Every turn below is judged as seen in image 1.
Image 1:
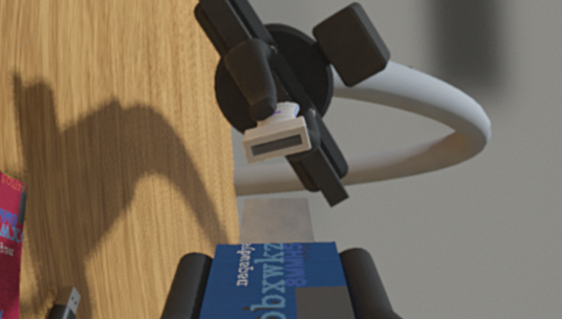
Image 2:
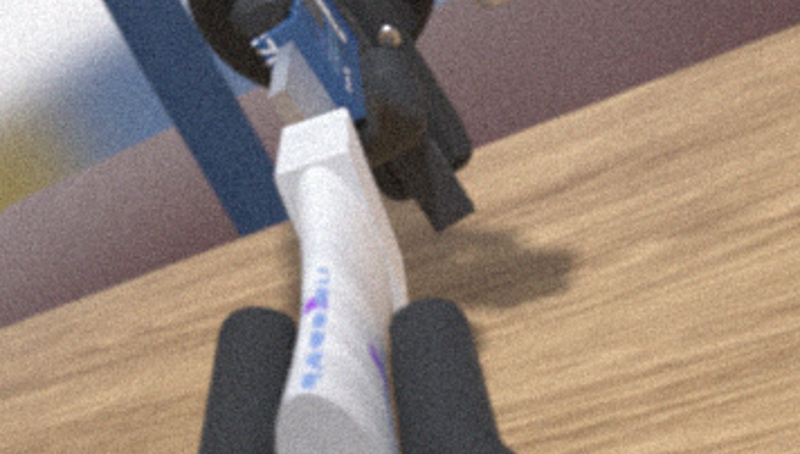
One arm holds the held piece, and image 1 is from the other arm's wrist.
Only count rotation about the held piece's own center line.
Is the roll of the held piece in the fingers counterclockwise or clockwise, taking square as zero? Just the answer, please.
Clockwise
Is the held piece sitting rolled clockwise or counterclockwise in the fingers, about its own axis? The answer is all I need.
Clockwise
